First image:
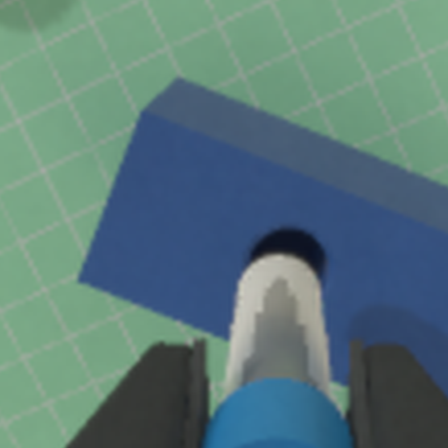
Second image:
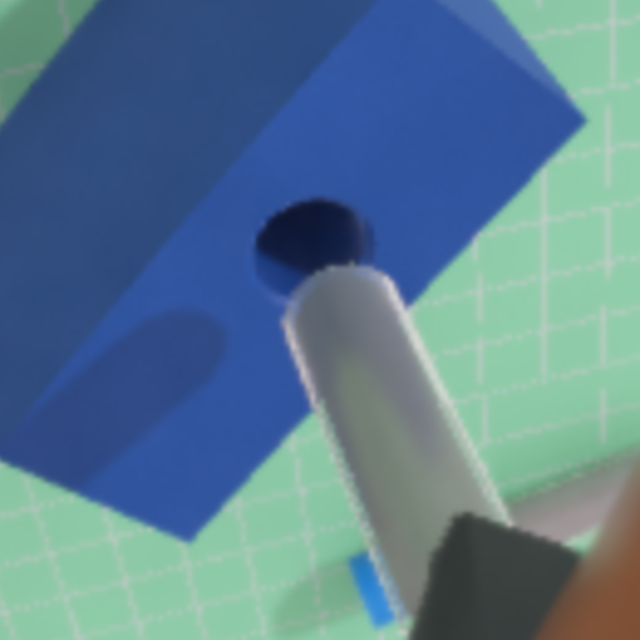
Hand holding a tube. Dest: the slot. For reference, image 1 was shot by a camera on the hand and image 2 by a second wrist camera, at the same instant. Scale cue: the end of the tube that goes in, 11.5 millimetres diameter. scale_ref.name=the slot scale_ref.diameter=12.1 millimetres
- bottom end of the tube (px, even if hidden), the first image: [279, 294]
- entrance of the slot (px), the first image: [288, 269]
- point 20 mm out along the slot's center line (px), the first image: [289, 306]
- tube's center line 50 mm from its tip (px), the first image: [277, 430]
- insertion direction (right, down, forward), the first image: [0.00, -0.24, 0.97]
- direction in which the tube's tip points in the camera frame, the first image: [0.00, -0.24, 0.97]
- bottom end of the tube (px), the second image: [339, 309]
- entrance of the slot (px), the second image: [311, 254]
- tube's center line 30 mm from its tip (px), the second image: [431, 518]
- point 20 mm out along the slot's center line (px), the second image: [361, 371]
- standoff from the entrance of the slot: 12 mm
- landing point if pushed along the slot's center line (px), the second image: [310, 242]
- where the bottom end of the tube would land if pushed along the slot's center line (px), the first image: [279, 272]
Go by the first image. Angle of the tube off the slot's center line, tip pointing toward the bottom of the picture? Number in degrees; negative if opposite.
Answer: 0
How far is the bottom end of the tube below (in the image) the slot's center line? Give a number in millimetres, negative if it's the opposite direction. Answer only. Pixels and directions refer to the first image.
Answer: +1
